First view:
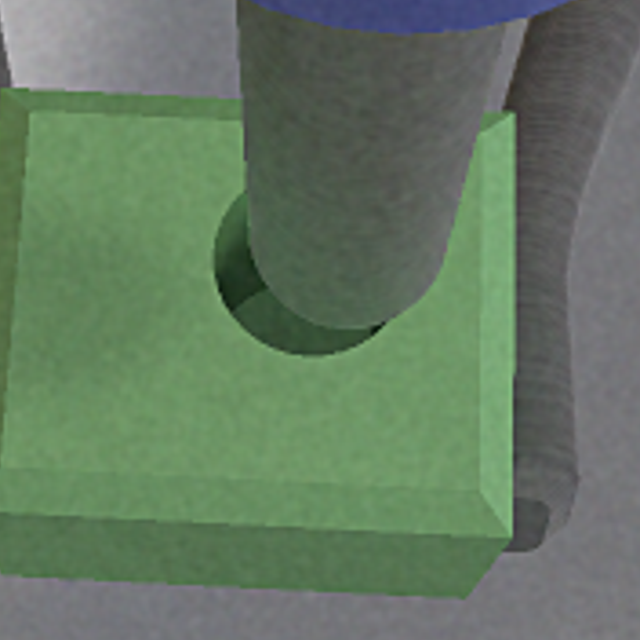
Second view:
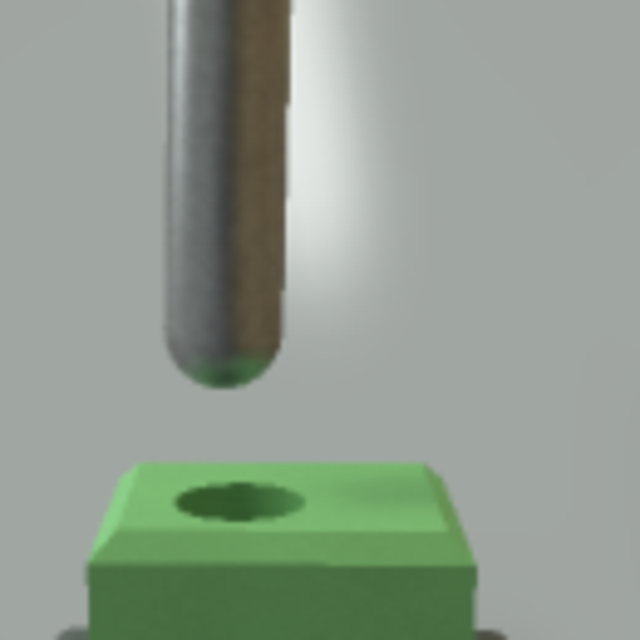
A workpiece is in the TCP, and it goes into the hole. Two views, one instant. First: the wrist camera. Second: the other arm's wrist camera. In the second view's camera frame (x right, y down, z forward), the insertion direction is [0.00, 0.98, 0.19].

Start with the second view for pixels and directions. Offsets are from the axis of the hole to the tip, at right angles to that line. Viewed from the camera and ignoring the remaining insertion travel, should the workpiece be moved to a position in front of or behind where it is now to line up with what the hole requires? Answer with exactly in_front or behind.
in_front
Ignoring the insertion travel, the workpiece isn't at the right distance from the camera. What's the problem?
It's too far from the camera.
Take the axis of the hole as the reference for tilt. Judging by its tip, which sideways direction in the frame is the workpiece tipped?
Left
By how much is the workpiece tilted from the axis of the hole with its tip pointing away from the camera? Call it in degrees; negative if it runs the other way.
-1
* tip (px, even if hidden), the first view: (345, 253)
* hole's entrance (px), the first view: (311, 259)
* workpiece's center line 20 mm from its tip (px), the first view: (356, 146)
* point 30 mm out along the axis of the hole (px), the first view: (335, 87)
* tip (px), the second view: (222, 387)
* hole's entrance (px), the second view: (239, 501)
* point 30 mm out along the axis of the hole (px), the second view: (238, 169)
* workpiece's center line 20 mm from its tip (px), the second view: (226, 166)
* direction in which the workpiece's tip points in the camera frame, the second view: [-0.02, 0.99, 0.16]
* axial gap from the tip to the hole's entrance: 10 mm
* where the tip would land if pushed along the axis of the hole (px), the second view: (223, 493)
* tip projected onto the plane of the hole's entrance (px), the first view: (336, 299)
